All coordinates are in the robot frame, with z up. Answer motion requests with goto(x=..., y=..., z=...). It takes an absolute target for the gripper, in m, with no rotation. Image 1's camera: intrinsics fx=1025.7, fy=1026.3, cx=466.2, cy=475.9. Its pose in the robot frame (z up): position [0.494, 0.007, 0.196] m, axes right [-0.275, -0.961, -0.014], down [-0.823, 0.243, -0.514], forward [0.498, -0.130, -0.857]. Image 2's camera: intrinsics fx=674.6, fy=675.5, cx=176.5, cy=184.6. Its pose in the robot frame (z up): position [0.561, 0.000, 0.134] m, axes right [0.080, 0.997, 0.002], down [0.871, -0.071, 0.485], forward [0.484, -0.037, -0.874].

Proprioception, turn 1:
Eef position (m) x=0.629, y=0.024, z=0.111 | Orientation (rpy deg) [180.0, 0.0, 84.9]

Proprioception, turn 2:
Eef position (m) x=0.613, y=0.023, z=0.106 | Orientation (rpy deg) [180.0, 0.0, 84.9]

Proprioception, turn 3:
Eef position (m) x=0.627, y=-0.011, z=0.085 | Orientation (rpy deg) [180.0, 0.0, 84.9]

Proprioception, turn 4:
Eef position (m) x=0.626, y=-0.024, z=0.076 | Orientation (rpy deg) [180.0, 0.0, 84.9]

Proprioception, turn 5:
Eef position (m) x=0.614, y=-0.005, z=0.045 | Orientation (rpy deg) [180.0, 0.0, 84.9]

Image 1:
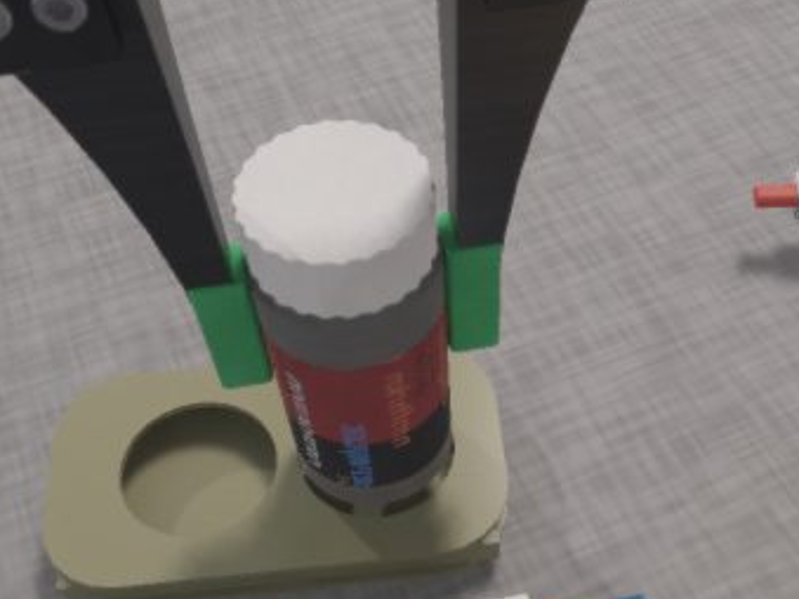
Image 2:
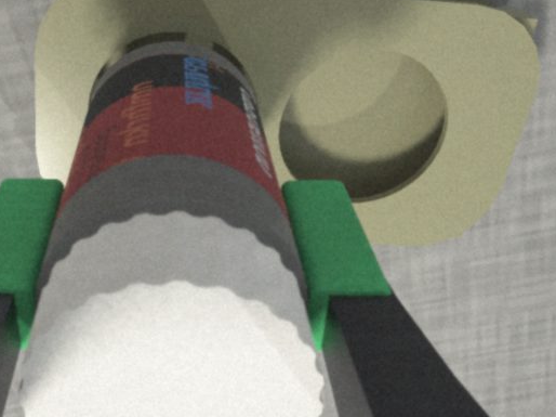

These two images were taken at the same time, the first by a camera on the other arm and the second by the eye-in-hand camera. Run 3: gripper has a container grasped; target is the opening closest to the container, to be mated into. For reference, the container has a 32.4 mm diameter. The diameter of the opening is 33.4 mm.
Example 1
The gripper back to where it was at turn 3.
goto(x=0.627, y=-0.011, z=0.085)
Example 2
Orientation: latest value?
[180.0, 0.0, 84.9]
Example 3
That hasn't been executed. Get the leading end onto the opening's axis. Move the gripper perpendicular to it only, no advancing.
goto(x=0.614, y=-0.005, z=0.045)
